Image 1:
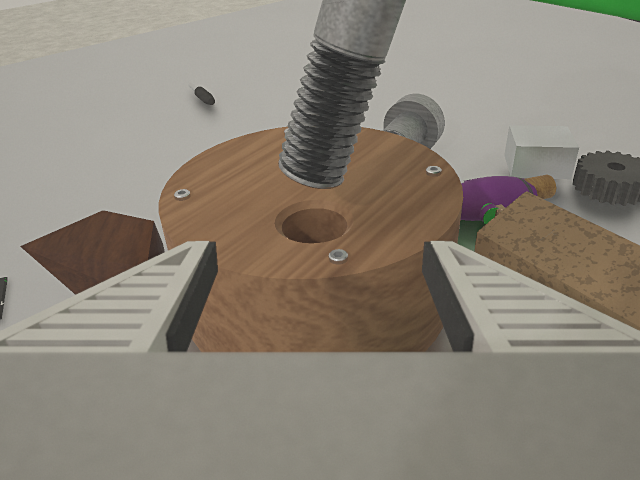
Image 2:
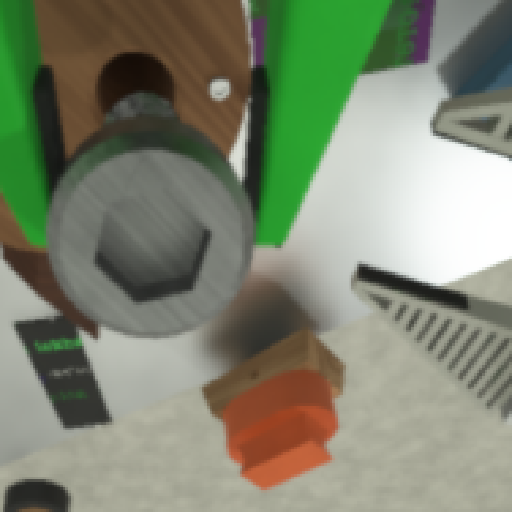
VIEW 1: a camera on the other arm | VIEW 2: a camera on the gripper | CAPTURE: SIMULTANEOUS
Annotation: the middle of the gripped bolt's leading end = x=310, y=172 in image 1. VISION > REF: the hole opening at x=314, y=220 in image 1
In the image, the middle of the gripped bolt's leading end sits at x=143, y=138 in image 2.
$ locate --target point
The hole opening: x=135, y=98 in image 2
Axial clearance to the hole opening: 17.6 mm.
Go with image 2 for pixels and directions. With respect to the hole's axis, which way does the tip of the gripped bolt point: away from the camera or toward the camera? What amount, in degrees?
19° away
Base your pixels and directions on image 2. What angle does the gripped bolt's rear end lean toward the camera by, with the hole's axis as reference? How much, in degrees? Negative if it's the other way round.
+19
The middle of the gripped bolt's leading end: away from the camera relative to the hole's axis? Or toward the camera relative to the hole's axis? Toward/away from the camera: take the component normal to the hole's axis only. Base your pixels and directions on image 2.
Away
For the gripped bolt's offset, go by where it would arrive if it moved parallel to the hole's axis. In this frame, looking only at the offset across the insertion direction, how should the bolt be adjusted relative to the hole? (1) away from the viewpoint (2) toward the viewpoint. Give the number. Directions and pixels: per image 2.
2
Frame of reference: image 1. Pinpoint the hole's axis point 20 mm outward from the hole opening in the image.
x=311, y=162
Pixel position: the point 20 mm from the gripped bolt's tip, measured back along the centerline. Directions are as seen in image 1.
x=330, y=108
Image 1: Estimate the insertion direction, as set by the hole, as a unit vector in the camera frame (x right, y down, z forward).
[0.04, 0.82, 0.58]
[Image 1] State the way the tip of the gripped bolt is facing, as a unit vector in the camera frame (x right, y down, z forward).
[-0.28, 0.81, 0.51]
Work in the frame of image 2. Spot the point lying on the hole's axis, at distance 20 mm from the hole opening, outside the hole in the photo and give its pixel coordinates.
x=136, y=141
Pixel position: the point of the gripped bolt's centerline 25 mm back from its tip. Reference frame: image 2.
x=145, y=163
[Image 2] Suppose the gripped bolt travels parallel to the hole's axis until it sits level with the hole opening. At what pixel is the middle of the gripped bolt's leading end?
x=142, y=100
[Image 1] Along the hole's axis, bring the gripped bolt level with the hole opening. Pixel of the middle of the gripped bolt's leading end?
x=312, y=223
